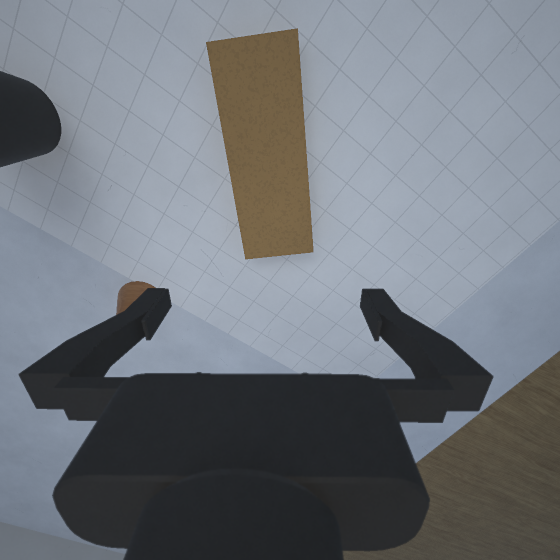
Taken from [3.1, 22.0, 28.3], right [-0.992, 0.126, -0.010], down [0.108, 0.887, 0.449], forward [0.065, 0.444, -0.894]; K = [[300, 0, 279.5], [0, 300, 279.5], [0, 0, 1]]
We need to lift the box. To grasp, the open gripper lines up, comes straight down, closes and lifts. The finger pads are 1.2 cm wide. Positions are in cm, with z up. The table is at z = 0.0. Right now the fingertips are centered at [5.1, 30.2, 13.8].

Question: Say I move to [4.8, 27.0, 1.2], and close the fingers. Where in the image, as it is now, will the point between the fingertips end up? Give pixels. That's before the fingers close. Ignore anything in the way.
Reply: [270, 195]

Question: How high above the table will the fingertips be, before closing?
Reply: 1.2 cm

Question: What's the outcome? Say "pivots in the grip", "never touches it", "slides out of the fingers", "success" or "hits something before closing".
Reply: success
